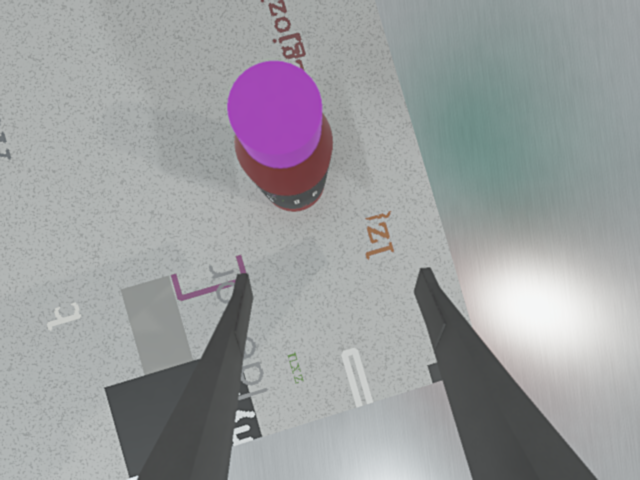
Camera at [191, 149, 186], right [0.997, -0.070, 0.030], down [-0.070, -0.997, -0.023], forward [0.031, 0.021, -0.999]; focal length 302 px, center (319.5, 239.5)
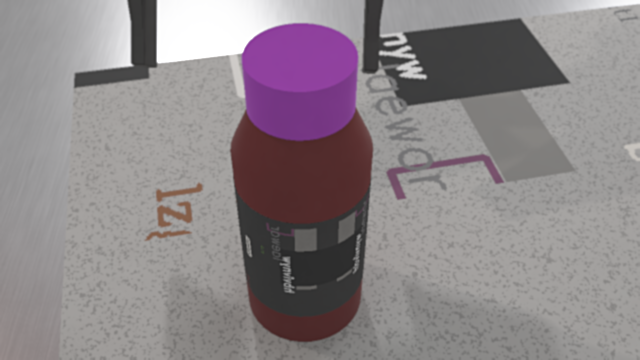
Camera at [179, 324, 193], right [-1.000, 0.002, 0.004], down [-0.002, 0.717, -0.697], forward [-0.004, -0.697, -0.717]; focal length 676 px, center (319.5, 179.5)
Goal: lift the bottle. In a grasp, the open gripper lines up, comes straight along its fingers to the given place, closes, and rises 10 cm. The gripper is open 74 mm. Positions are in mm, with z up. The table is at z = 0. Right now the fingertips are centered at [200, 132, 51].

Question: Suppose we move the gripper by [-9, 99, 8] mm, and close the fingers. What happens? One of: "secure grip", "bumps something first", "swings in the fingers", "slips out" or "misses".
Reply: secure grip

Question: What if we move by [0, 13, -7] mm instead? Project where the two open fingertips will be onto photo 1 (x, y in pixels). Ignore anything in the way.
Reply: [252, 255] and [408, 250]

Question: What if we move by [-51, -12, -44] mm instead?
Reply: [179, 303] and [306, 298]

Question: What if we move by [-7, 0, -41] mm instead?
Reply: [252, 277] and [379, 273]

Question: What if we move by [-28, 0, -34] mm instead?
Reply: [213, 281] and [346, 276]

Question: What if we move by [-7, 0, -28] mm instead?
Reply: [248, 279] and [384, 275]

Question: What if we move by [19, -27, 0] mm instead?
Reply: [298, 343] and [462, 336]
